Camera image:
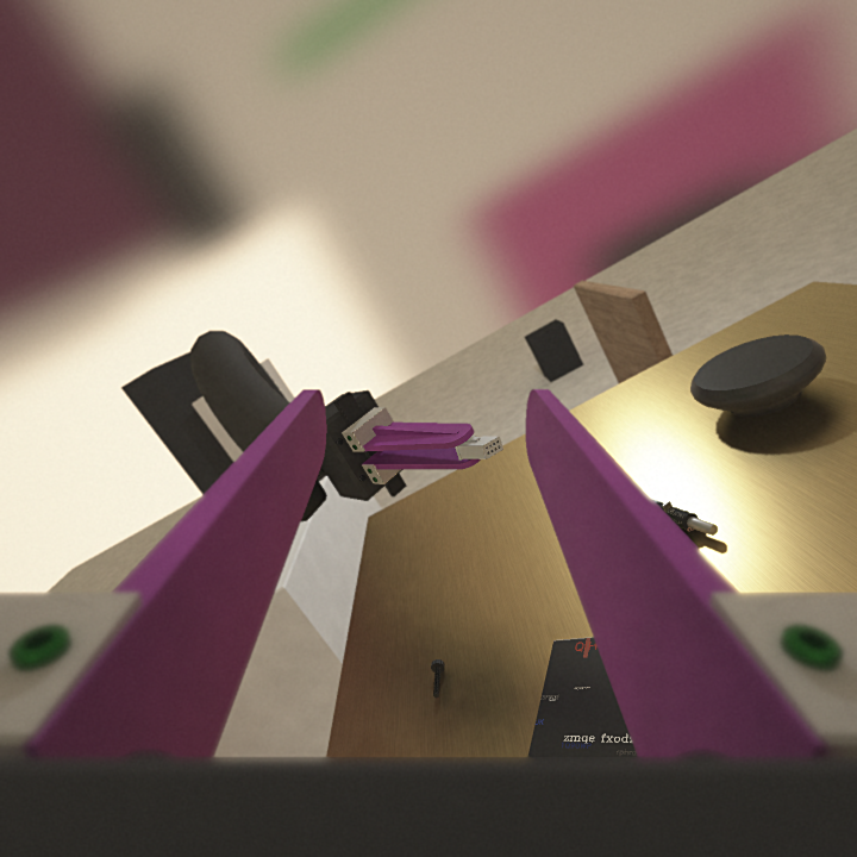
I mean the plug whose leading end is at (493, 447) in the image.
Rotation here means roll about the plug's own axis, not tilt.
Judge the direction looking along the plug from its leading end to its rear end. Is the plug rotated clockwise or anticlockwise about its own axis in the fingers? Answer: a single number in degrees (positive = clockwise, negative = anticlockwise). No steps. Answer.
13

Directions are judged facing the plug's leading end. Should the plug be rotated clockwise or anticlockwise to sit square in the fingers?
Anticlockwise

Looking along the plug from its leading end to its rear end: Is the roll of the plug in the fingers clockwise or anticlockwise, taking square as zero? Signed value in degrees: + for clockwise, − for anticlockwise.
13
